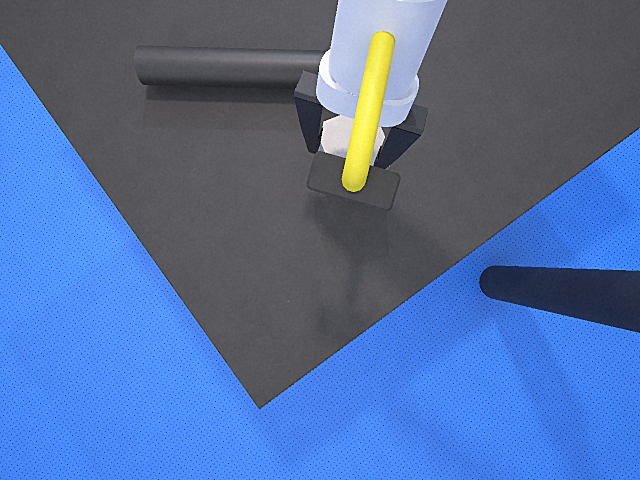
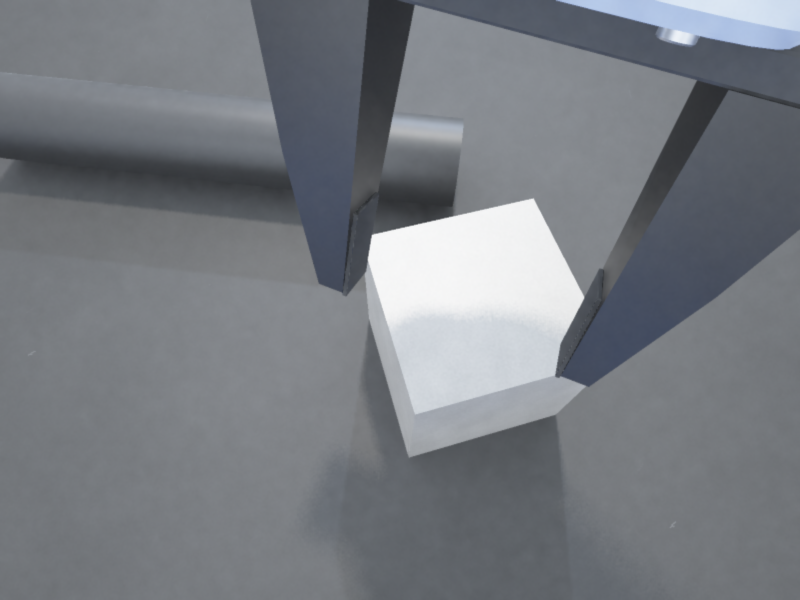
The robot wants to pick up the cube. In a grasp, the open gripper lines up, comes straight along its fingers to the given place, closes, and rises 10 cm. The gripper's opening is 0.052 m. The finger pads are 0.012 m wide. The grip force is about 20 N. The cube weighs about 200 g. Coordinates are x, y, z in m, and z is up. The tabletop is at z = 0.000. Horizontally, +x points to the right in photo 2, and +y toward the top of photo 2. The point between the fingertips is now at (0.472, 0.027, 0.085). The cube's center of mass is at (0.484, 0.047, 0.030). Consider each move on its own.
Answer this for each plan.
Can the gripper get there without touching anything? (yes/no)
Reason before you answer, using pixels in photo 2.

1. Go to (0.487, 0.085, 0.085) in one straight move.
Path of the gripper's tip: (453, 320) to (493, 144)
Height above the table: 0.085 m to 0.085 m
Nothing is in the way.
Answer: yes

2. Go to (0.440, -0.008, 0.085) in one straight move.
Path of the gripper's tip: (453, 320) to (311, 469)
Height above the table: 0.085 m to 0.085 m
Nothing is in the way.
Answer: yes
